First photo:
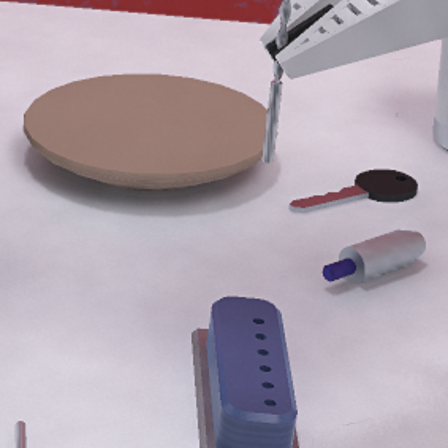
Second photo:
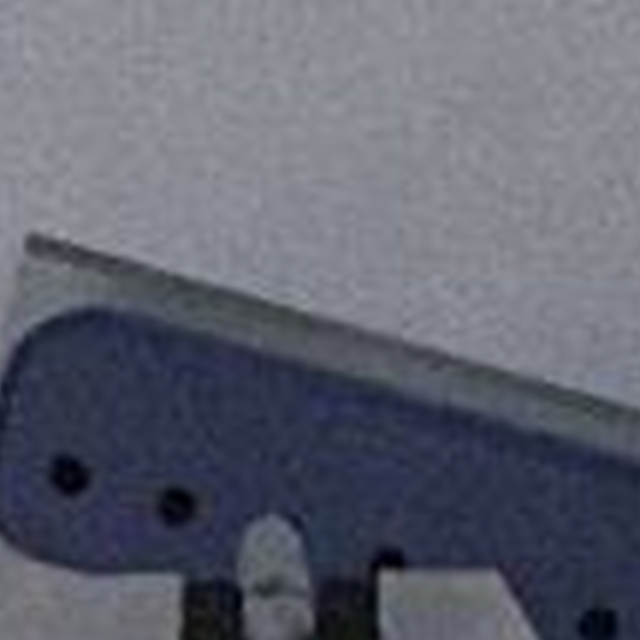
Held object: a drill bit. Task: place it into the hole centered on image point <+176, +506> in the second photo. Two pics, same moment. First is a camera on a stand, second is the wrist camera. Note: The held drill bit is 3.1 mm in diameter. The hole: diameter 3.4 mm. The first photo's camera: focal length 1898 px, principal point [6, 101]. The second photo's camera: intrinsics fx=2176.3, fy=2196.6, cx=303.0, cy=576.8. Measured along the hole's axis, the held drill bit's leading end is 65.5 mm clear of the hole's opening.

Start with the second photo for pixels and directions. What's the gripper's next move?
Shift the drill bit 7.9 mm to the left and 6.3 mm toward the bottom of the picture. Then guide it straight in.
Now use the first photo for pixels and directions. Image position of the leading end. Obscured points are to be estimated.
[267, 161]
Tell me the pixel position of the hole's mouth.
[267, 385]
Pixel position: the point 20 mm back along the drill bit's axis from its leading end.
[275, 92]
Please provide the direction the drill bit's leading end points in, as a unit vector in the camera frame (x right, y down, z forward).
[-0.05, 0.92, 0.39]
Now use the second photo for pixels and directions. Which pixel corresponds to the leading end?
[271, 547]
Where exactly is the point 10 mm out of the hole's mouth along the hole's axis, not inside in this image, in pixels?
[170, 523]
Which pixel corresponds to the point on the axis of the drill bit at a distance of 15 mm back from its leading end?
[274, 588]
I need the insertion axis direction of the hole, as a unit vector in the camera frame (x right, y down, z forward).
[-0.01, -0.16, 0.99]
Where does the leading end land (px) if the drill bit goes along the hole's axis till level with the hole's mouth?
[272, 429]
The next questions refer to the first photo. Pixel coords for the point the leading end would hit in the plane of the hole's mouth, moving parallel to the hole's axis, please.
[237, 371]
